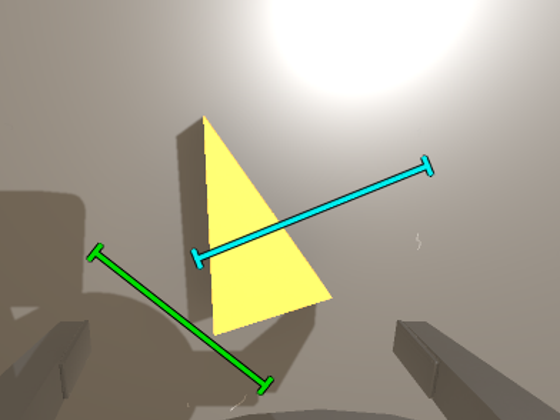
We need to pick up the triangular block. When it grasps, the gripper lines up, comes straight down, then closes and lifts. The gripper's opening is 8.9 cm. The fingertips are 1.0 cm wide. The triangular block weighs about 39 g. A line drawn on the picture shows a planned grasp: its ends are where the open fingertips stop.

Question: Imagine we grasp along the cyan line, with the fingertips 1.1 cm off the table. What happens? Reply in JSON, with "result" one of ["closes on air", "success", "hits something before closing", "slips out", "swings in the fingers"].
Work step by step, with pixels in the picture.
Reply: Open fingertips: (197, 258) and (427, 165)
Way in: clear.
The fingers overlap it by 1.7 cm from their tips.
Width at the pads: 3.1 cm
Once gripped, the pads press on it about 15° from head-on.
Weight: about 39 g
Center of mass: (248, 244), 0.1 cm horizontally from the middle of where it's gripped
The pads can hold that.
Answer: {"result": "success"}
